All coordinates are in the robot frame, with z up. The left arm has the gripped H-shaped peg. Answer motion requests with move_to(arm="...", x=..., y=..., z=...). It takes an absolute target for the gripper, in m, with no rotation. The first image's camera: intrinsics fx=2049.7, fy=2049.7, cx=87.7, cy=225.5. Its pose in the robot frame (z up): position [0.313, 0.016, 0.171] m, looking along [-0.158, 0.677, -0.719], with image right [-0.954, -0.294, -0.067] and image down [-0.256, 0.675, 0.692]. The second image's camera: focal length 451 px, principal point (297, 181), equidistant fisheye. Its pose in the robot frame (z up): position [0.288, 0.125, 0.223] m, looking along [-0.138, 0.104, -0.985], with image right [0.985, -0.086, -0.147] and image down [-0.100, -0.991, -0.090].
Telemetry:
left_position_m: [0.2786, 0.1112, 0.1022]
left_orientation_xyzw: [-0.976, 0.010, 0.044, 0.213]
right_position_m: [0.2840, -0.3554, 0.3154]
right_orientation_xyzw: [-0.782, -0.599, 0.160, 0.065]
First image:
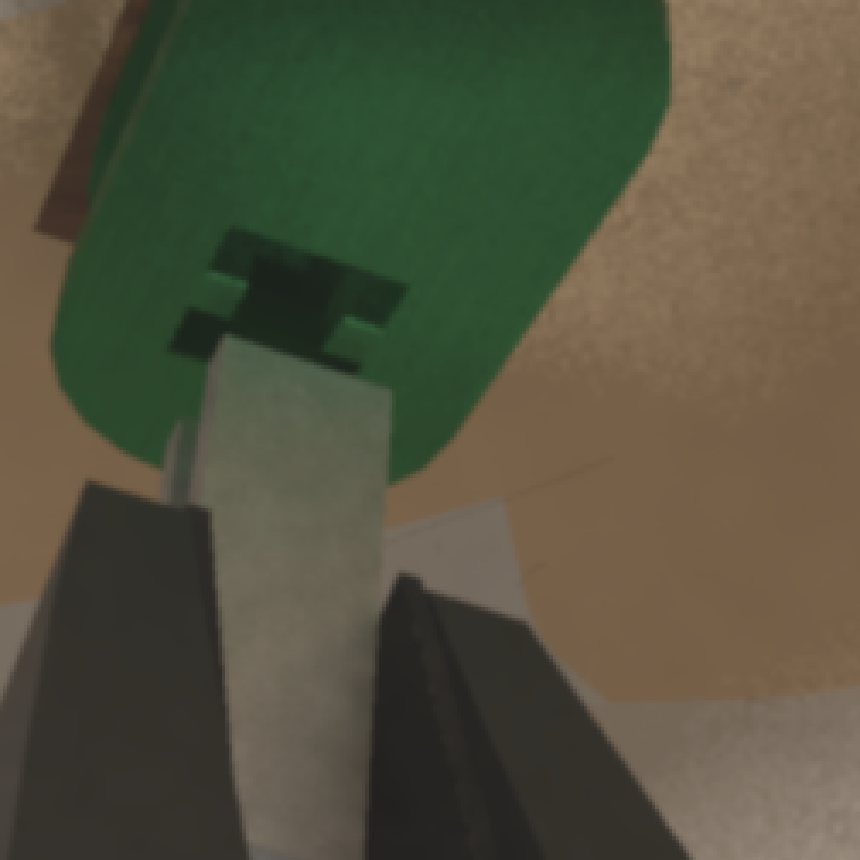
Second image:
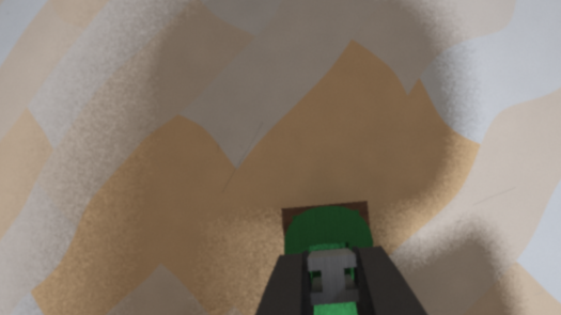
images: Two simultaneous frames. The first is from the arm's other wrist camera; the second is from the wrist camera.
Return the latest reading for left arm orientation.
[-0.976, 0.010, 0.044, 0.213]
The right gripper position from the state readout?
[0.2840, -0.3554, 0.3154]
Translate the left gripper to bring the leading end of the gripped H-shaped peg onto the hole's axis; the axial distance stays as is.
move_to(arm="left", x=0.2786, y=0.1119, z=0.1022)
